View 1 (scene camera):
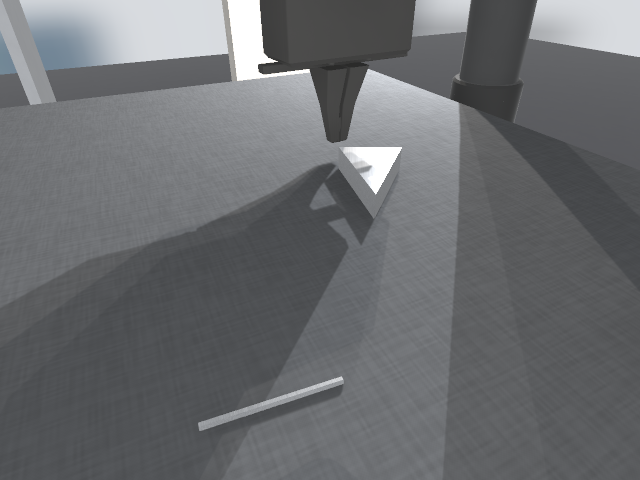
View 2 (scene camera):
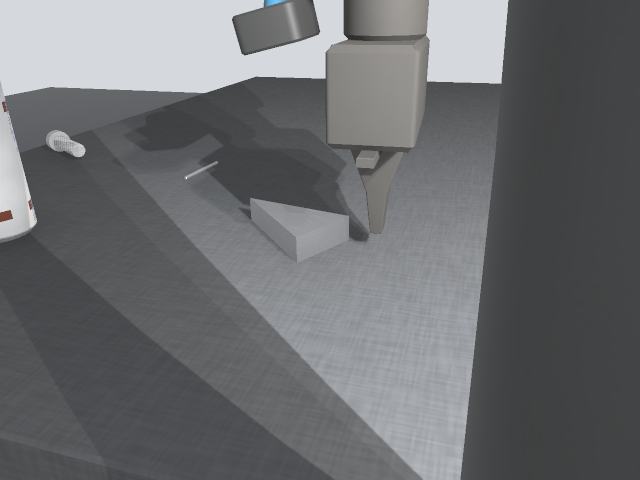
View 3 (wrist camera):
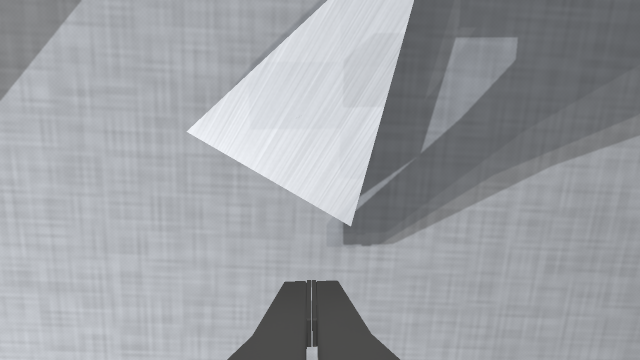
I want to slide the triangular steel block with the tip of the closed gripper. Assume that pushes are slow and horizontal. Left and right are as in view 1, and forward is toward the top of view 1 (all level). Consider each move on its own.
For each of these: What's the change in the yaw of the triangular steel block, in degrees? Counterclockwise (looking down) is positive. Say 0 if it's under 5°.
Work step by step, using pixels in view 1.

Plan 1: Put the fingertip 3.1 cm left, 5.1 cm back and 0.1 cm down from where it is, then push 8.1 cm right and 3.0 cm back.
Center of mass: (371, 172)
Path: (300, 164) to (407, 180)
Looking along the push, its line passes 1.5 cm right of the center of mass.
Pushing on the right turns it counterclockwise.
Answer: 45

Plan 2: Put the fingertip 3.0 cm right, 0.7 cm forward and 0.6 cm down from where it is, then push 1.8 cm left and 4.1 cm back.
Center of mass: (371, 172)
Path: (369, 144) to (352, 161)
Looking along the push, its line passes 2.1 cm right of the center of mass.
Pushing on the right turns it counterclockwise.
Answer: 20

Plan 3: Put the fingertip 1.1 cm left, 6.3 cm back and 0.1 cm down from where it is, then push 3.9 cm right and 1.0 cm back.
Center of mass: (371, 172)
Path: (325, 171) to (376, 176)
Looking along the push, its line passes 1.6 cm right of the center of mass.
Pushing on the right turns it counterclockwise.
Answer: 35

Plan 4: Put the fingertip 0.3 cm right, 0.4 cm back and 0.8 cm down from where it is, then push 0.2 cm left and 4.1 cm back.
Center of mass: (371, 172)
Path: (339, 151) to (339, 169)
Looking along the push, its line passes 2.6 cm right of the center of mass.
Pushing on the right turns it counterclockwise.
Answer: 28

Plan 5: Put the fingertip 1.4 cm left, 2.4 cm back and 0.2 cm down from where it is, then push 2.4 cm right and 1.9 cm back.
Center of mass: (371, 172)
Path: (321, 153) to (350, 162)
The line of the push goes through the center of mass.
The fingertip meets that side 52° from head-on, so it slides along it, and the force ends up left of the center of mass.
That turns it clockwise.
Answer: -19
